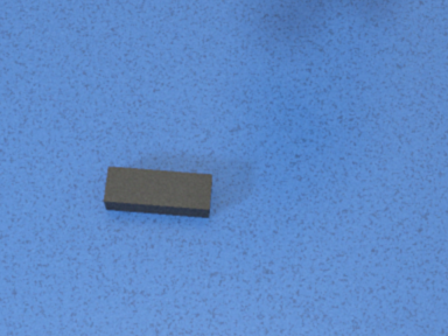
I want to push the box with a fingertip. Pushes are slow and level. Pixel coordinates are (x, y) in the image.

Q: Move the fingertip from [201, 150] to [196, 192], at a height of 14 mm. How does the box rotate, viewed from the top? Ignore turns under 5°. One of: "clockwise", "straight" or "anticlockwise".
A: clockwise
